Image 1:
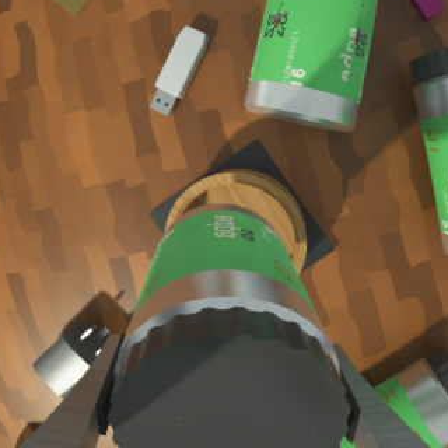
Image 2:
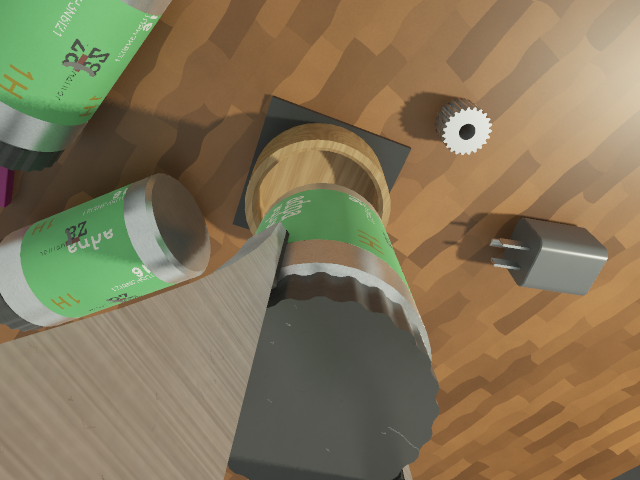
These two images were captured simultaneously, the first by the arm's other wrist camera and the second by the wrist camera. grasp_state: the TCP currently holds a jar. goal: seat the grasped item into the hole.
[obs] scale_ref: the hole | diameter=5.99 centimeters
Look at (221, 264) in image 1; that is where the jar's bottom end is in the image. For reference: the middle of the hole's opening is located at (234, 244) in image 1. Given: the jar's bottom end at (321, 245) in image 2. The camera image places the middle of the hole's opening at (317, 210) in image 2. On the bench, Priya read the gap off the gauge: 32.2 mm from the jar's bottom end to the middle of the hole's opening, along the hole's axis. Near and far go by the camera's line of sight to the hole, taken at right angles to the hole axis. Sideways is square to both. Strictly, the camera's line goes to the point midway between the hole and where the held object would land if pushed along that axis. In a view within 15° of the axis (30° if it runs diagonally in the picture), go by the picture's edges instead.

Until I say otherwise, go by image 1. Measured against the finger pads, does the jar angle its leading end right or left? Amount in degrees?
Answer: 0.0°

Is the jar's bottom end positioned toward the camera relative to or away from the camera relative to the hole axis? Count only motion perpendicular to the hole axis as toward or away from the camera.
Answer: away

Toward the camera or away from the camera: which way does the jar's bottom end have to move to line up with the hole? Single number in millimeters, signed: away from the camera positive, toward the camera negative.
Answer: -1.8

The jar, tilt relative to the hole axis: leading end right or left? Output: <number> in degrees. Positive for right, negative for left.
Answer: -11.5

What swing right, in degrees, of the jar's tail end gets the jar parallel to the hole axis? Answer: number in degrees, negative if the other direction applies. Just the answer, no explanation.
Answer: -11.5
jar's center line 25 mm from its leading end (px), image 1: (222, 289)
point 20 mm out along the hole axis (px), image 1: (228, 254)
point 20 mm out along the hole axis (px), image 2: (317, 230)
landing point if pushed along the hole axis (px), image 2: (321, 210)
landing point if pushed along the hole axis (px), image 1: (231, 246)

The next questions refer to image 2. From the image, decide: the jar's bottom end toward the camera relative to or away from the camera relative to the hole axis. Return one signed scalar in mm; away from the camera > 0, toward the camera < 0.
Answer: 0.2
